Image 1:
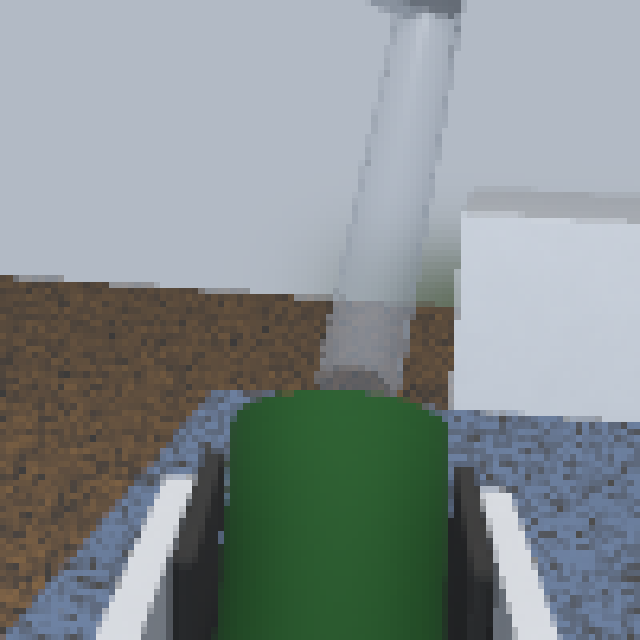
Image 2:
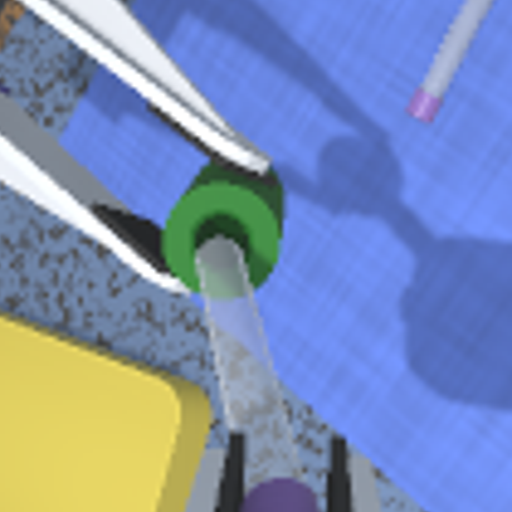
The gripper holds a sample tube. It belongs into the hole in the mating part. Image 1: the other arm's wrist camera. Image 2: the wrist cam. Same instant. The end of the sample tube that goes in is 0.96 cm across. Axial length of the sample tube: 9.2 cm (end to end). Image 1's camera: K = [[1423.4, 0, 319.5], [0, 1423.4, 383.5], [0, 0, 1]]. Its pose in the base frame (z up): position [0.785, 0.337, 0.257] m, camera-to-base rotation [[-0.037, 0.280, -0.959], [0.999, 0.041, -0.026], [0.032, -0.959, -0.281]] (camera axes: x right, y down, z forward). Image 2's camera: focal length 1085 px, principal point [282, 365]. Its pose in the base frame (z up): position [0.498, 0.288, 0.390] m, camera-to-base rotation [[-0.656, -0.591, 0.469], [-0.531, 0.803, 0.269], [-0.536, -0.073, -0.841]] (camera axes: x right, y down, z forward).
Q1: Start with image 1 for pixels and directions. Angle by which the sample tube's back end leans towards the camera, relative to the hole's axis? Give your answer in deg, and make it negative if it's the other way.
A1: -16
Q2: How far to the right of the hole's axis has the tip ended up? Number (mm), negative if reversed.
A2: 1.7
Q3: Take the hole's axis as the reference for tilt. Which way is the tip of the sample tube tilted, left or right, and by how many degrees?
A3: Left, 7 degrees
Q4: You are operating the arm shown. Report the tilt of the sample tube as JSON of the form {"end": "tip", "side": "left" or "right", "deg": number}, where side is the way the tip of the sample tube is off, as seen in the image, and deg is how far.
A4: {"end": "tip", "side": "left", "deg": 7}
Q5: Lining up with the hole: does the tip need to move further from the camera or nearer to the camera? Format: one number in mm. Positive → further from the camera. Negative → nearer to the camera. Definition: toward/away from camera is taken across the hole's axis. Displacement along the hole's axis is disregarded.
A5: -0.8
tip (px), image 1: [356, 391]
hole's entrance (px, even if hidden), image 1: [339, 429]
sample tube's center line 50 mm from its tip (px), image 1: [410, 107]
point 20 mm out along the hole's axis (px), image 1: [347, 272]
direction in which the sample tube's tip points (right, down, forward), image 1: [-0.17, 0.78, -0.60]
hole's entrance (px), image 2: [221, 242]
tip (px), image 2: [218, 256]
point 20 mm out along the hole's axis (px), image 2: [213, 262]
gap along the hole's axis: 5.1 mm
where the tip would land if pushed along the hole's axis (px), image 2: [220, 251]
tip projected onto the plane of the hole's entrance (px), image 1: [354, 432]
